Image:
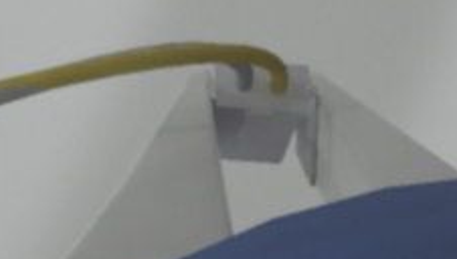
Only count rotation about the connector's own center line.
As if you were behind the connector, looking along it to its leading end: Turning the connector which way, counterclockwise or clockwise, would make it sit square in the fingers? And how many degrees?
5 degrees counterclockwise
